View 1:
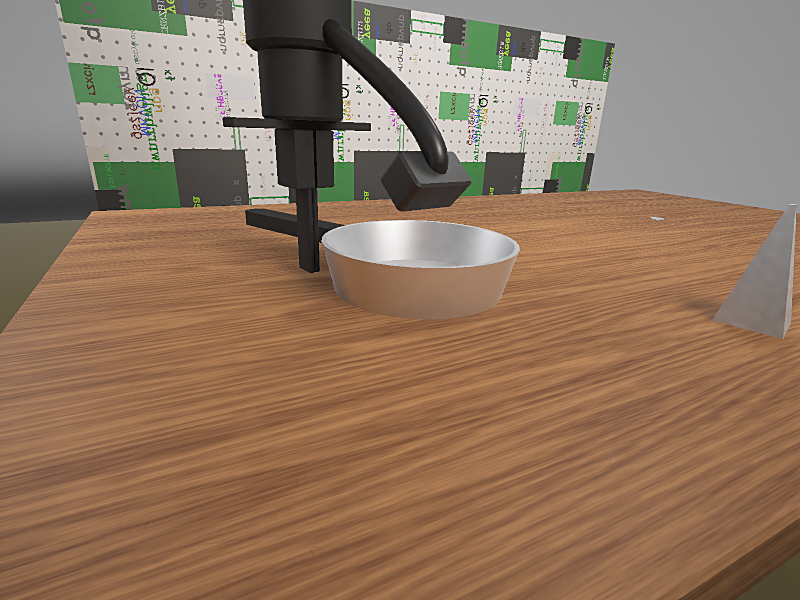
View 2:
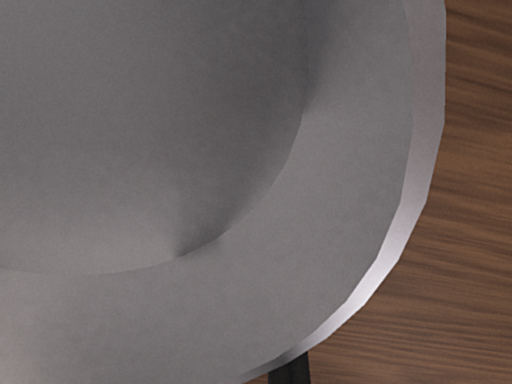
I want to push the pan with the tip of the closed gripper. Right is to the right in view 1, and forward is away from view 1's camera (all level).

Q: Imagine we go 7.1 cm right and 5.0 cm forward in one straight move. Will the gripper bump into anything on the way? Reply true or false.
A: true
